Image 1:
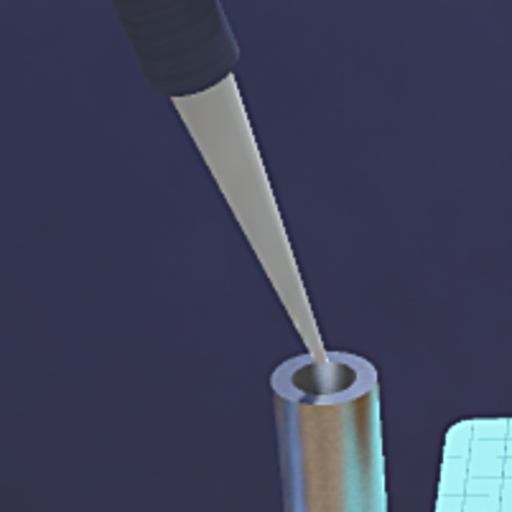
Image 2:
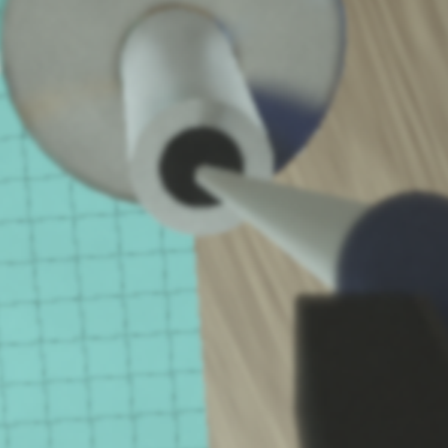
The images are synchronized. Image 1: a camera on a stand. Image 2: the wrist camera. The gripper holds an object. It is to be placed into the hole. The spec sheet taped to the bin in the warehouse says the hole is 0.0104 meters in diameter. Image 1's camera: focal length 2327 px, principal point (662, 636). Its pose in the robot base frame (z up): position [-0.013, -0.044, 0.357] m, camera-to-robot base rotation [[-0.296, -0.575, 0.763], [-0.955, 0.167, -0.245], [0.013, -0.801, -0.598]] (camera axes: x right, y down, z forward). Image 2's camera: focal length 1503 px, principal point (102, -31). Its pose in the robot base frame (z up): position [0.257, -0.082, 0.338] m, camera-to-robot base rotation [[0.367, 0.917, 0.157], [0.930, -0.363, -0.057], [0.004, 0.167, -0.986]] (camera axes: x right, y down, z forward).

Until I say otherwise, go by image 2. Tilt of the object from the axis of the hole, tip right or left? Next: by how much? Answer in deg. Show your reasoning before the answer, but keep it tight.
Tip at (204, 175)
50 mm back along its center line: (390, 264)
If it were straight, that would be at (246, 356)
The difference has a component of 162.0 px right
At about 12.08 px/mm, that's 162.0 / 12.08 = 13.4 mm
Its rear end leans asin(13.4 / 50) = 16° that way, so its tip points left
Answer: Left, 16°
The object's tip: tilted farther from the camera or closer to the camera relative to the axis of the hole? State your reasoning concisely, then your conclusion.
Tip at (204, 175)
50 mm back along its center line: (390, 264)
If it were straight, that would be at (246, 356)
The difference has a component of 48.6 px closer to the camera
At about 11.32 px/mm, that's 48.6 / 11.32 = 4.3 mm
Its rear end leans asin(4.3 / 50) = 5° that way, so its tip points farther from the camera
Answer: Farther
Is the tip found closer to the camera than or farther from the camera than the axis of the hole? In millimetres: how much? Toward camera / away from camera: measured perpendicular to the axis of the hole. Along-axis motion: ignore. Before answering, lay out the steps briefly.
Image 2: tip at (204, 175), hole at (201, 167)
Image 1: tip at (322, 362), hole at (324, 377)
Let g be the gap along the axis, d the offset away from image 2's camera, and s the offset to the right in image 2
s ≈ 0.1 mm
In image 2 it looks 0.9 mm out along the axis: 0.3 g + 0.95 d = 0.9
In image 1 it looks 2.5 mm out along the axis: 0.86 g + 0.5 d = 2.5
Solving: g = 2.9 mm, d = 0.0 mm
Answer: 0.0 mm
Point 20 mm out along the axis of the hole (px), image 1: (314, 265)
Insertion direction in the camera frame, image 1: [-0.01, 0.80, 0.60]
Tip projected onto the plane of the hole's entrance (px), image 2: (202, 167)
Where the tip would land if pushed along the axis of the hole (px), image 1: (323, 377)
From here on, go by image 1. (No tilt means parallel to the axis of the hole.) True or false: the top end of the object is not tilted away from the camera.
True
